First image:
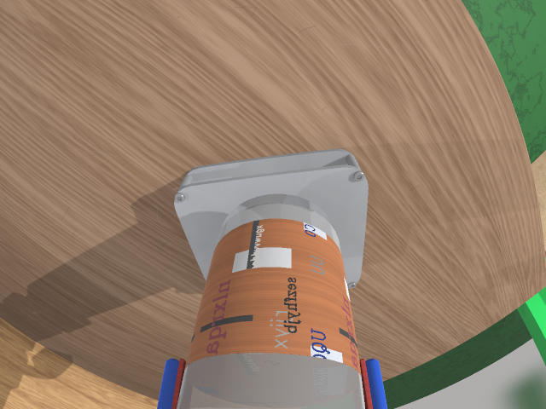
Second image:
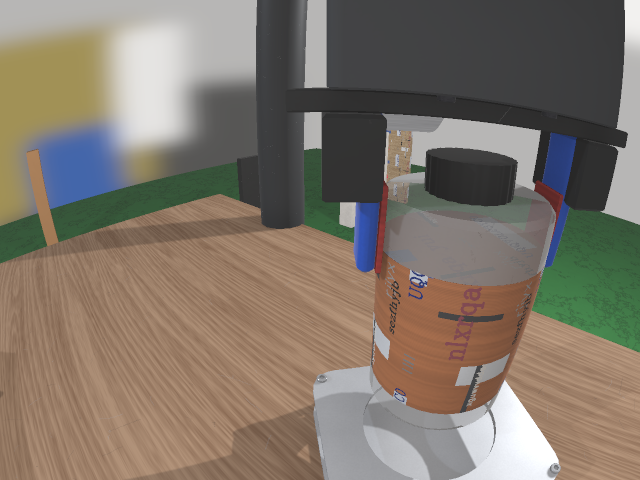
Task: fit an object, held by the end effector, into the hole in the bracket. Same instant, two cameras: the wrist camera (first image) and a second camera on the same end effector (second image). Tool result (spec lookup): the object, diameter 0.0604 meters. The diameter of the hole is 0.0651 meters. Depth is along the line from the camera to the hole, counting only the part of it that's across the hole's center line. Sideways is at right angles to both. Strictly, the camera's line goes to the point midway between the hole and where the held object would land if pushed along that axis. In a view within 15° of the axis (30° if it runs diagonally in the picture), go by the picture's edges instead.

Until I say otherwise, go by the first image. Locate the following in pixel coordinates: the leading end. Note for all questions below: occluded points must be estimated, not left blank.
x=278, y=250
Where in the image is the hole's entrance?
x=277, y=241
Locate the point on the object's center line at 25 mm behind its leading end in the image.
x=276, y=290
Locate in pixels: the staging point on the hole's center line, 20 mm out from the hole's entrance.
x=277, y=267
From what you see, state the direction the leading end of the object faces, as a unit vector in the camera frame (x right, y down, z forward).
[0.04, -0.58, 0.82]
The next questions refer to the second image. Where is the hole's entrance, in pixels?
x=431, y=421
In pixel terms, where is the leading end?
x=434, y=378
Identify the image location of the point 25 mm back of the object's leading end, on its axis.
x=444, y=338
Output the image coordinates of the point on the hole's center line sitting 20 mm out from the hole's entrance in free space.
x=441, y=394
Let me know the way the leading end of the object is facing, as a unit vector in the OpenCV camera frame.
[0.04, 0.91, 0.41]
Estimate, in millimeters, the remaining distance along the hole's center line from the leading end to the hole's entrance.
18.5 mm
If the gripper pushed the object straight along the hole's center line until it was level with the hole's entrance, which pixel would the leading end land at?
x=426, y=403
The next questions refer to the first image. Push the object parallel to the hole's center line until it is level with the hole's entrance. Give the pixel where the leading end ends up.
x=277, y=226
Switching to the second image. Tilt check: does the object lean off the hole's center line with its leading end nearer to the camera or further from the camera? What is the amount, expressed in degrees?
Further, 1°
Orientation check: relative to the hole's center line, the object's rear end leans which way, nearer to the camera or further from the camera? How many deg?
Nearer, 1°
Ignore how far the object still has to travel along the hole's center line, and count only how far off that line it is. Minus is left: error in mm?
-5.4 mm
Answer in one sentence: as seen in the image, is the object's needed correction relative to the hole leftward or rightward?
Its needed correction is rightward.
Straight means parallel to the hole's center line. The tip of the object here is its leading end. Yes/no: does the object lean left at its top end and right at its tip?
yes
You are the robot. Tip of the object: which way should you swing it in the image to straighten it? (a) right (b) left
b
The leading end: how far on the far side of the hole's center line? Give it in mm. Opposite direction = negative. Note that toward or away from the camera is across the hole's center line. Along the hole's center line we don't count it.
9.8
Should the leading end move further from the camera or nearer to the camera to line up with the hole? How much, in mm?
Nearer, 9.8 mm
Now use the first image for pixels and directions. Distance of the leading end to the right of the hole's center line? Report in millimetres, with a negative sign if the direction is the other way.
0.3
